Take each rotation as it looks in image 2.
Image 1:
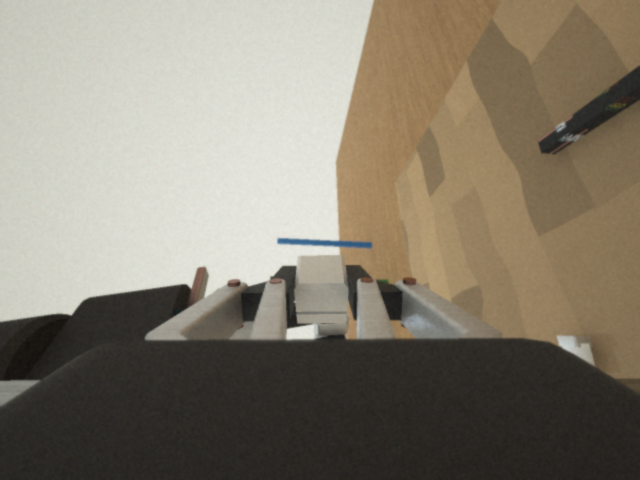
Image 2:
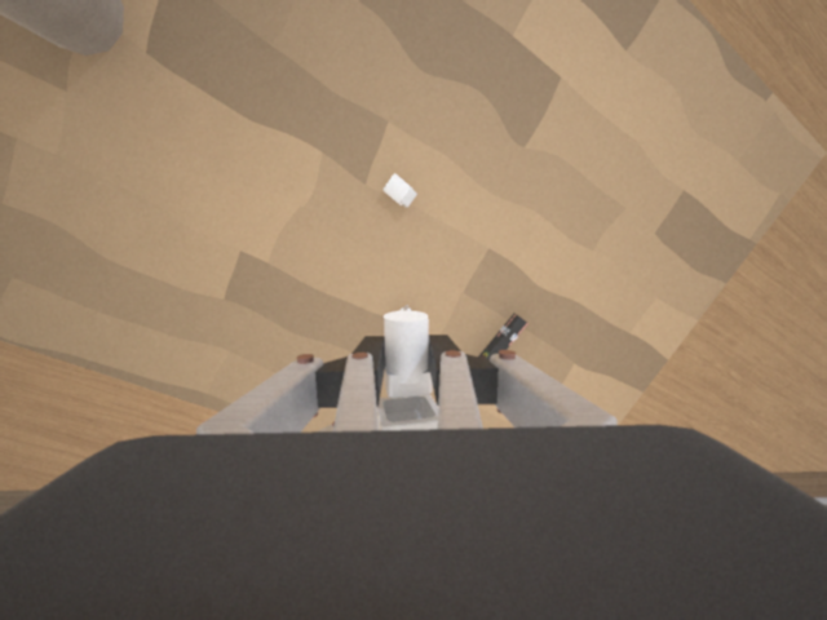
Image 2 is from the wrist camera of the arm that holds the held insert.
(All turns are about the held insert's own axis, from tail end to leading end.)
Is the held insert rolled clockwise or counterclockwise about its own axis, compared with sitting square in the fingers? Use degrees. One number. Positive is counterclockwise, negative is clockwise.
8.1
